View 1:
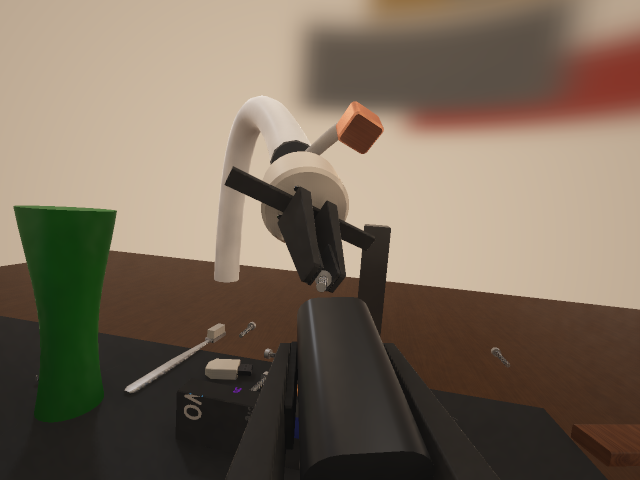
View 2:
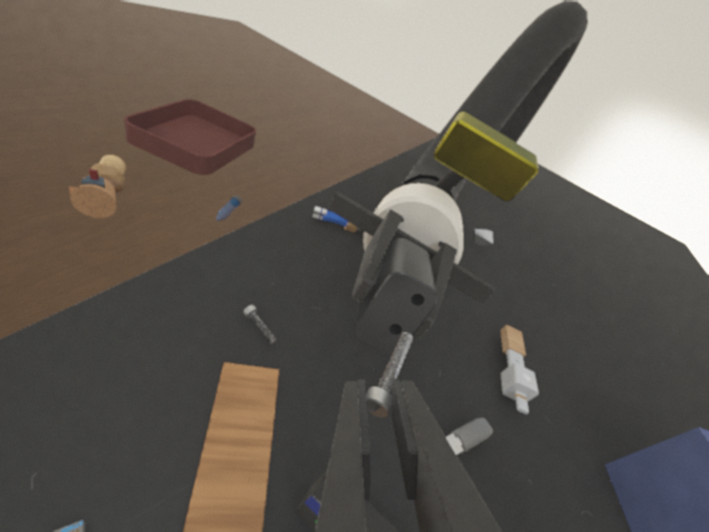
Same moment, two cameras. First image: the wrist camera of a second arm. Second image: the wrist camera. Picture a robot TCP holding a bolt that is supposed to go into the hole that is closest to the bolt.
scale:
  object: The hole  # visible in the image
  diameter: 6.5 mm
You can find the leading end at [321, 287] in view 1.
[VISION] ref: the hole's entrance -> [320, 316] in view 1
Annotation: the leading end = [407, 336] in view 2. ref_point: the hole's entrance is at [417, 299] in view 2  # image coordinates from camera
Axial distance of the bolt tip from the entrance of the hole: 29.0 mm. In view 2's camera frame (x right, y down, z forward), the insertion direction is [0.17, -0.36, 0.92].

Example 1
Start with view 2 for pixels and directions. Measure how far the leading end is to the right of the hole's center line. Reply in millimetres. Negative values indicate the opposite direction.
-5.2
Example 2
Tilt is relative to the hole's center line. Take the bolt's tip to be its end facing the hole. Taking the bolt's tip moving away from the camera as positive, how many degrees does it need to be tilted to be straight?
13°
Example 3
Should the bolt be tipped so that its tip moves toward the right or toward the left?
Its tip should move toward the left.
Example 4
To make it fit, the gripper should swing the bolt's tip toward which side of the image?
Left
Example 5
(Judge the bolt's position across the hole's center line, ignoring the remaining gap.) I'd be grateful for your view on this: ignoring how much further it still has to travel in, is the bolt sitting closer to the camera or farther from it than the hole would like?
farther
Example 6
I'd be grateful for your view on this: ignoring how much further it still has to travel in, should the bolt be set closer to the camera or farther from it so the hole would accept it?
closer
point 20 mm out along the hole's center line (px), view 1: [316, 288]
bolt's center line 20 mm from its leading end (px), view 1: [322, 281]
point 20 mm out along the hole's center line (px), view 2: [419, 321]
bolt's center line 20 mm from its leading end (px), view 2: [390, 375]
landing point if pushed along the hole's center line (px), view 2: [406, 303]
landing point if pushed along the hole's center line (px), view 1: [328, 325]
